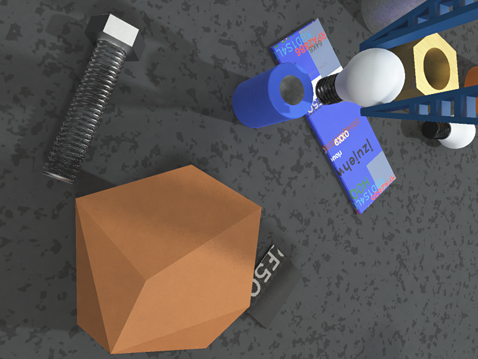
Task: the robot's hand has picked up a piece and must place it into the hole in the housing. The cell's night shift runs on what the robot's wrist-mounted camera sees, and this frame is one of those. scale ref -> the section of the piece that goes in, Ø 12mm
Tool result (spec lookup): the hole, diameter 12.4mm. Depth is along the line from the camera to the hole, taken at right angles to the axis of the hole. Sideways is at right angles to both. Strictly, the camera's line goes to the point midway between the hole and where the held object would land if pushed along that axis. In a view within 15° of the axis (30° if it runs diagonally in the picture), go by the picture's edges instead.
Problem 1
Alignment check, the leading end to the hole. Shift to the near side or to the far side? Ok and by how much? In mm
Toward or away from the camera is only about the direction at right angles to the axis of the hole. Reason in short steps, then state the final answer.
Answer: Leading end at (325, 91), hole at (292, 90)
Gap along the axis ≈ 2.8 mm
Pushed straight in, it lands at (320, 93)
Its miss has a component of 26.6 px to the far side
Scale that way ≈ 1.86 px/mm
Offset = 26.6 / 1.86 = 14.3 mm
Answer: 14.3 mm to the near side

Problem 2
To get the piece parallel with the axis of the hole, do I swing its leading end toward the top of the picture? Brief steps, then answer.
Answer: Leading end at (325, 91)
30 mm back along its center line: (383, 75)
If it were straight, that would be at (382, 73)
The difference has a component of 2.6 px toward the bottom of the picture
At about 2.84 px/mm, that's 2.6 / 2.84 = 0.9 mm
Its rear end leans asin(0.9 / 30) = 2° that way, so its leading end points toward the top of the picture
Answer: no
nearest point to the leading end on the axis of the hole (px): (296, 88)
